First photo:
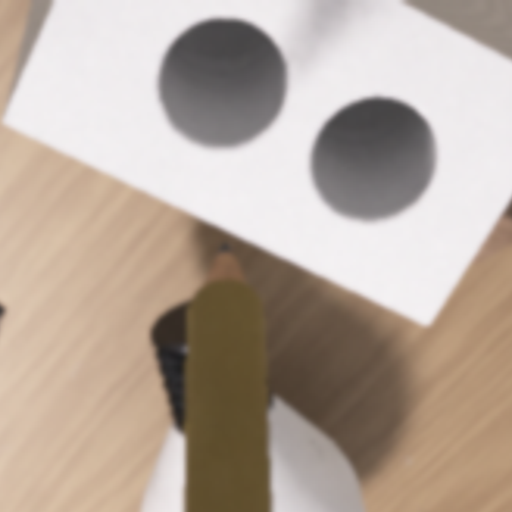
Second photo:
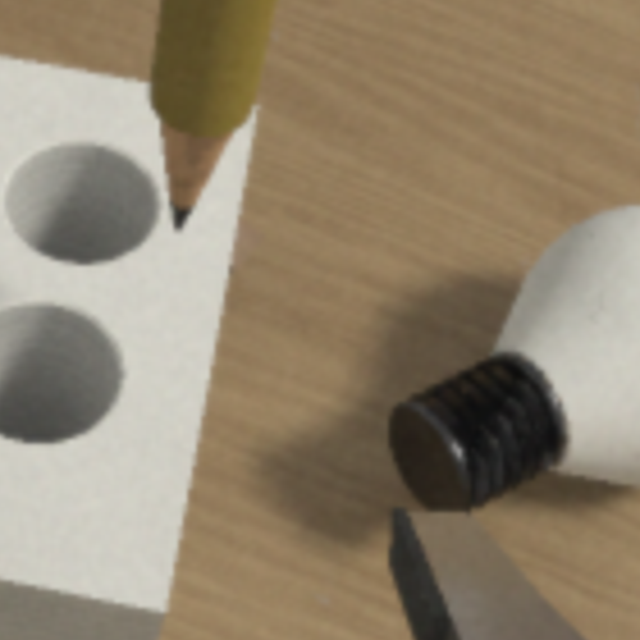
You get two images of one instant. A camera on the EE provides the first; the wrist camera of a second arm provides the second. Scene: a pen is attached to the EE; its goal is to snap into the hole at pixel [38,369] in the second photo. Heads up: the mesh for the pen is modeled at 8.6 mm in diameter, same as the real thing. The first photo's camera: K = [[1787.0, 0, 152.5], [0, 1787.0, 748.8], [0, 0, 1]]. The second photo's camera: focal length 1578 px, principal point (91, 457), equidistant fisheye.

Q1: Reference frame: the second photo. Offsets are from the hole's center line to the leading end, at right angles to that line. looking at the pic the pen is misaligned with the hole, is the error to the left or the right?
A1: to the right
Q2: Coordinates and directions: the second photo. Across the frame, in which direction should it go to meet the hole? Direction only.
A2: left
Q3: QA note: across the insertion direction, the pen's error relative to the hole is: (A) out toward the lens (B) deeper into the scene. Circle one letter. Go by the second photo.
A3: B
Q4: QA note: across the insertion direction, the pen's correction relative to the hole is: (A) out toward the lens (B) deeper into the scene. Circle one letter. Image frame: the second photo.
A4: A
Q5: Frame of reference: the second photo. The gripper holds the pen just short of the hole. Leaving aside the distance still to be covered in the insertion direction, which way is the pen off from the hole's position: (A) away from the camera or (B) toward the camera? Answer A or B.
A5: A
